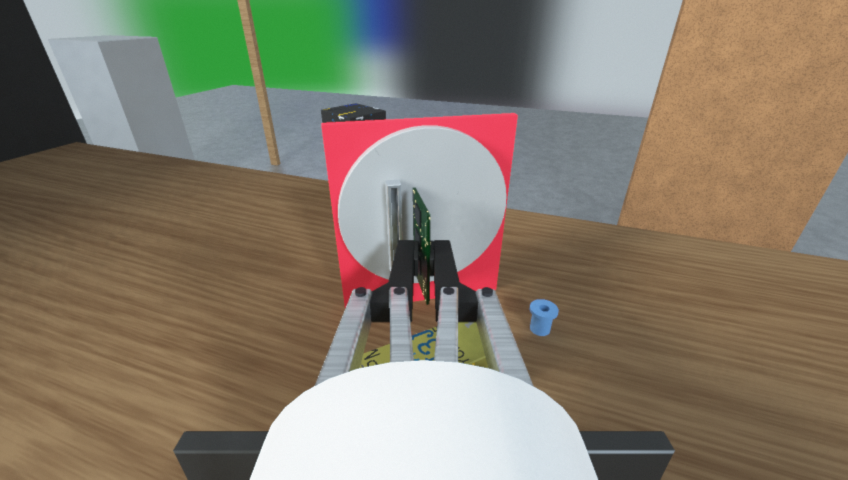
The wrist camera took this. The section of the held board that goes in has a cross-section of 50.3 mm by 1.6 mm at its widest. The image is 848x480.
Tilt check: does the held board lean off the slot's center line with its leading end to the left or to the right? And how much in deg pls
0 degrees

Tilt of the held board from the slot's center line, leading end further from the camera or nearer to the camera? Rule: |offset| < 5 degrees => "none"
none

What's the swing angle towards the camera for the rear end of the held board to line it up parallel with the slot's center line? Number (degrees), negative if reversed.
-1

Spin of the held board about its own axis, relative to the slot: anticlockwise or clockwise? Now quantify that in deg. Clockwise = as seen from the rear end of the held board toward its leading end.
0 degrees
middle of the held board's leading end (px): x=414, y=230
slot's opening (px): x=395, y=232
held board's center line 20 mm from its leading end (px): x=422, y=249
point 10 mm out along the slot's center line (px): x=398, y=241
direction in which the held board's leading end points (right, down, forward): [-0.22, -0.49, 0.84]
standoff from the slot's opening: 4.1 mm
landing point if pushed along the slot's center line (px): x=413, y=227
